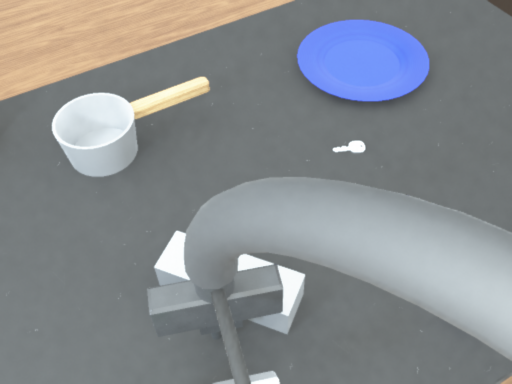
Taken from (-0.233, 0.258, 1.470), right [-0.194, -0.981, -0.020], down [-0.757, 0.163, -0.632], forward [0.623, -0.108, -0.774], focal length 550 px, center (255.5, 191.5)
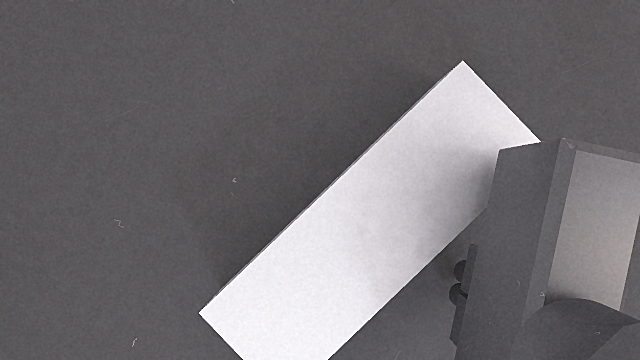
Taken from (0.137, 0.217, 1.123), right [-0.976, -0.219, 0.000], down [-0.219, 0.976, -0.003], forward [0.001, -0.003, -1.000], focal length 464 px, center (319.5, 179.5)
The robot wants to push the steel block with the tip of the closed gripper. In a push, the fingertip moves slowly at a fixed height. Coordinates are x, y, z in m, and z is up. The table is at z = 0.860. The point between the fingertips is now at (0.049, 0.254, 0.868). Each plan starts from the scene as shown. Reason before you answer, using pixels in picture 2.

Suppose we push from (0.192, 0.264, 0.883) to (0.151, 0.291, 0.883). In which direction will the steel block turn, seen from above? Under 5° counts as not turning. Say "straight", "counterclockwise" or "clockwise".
Center of mass: (368, 226)
Path: (196, 247) to (262, 316)
Looking along the push, its line passes 0.072 m right of the center of mass.
Pushing on the right turns it counterclockwise.
Answer: counterclockwise

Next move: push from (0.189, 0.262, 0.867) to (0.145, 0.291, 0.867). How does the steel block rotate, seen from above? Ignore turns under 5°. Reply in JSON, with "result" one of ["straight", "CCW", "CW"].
Center of mass: (368, 226)
Path: (211, 241) to (276, 310)
Looking along the push, its line passes 0.069 m right of the center of mass.
Pushing on the right turns it counterclockwise.
Answer: {"result": "CCW"}
